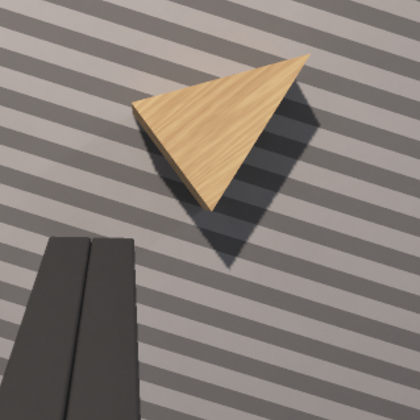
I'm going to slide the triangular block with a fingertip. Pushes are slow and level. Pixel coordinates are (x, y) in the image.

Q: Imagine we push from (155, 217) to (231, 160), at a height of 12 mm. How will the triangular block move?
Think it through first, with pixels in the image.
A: In the image, it goes mostly right.
The center of mass is at (213, 127).
The push's line passes below the center of mass.
Pushing right, below the center of mass, turns it counterclockwise.
Answer: It slides, and turns counterclockwise by about 40° (seen from above).
